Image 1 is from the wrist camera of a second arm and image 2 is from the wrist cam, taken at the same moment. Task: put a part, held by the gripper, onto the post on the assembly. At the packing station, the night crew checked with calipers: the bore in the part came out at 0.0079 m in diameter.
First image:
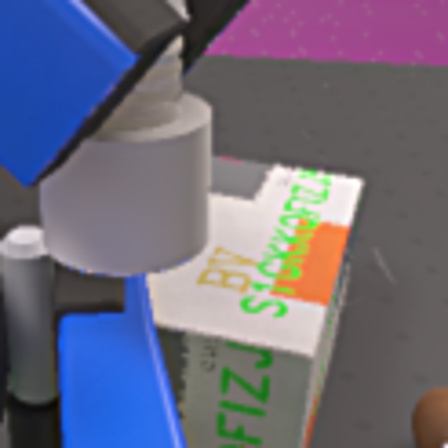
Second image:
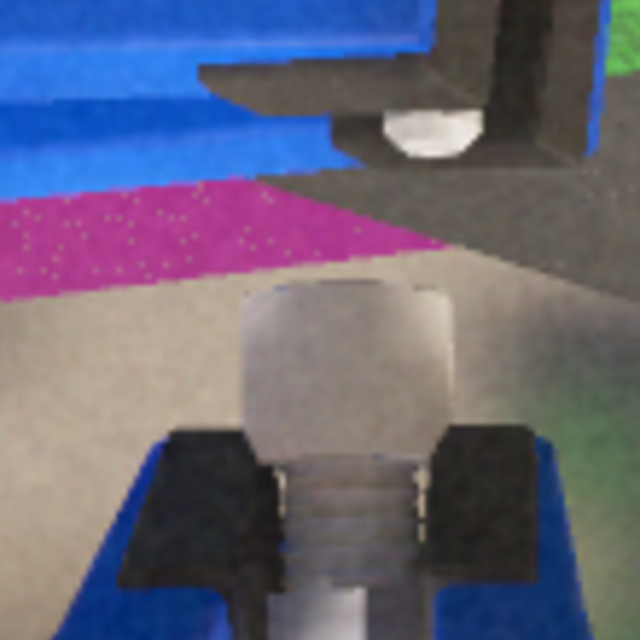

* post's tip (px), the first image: (26,235)
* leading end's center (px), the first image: (126,237)
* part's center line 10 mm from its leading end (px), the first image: (124,151)
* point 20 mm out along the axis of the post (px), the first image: (13,85)
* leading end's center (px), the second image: (347,301)
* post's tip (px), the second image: (431,147)
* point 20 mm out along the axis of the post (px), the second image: (431,411)
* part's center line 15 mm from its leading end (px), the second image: (350,473)
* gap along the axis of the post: 8 mm
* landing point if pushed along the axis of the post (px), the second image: (347,212)
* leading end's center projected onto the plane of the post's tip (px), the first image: (128,299)

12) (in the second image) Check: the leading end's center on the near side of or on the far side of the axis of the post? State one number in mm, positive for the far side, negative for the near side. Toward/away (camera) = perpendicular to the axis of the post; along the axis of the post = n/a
+20

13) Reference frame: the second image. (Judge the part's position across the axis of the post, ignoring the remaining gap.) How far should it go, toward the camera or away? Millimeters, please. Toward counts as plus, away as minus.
+20 mm

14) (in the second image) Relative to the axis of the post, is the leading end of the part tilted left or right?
left

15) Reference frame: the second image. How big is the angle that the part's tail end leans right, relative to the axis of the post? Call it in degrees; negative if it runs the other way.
+2
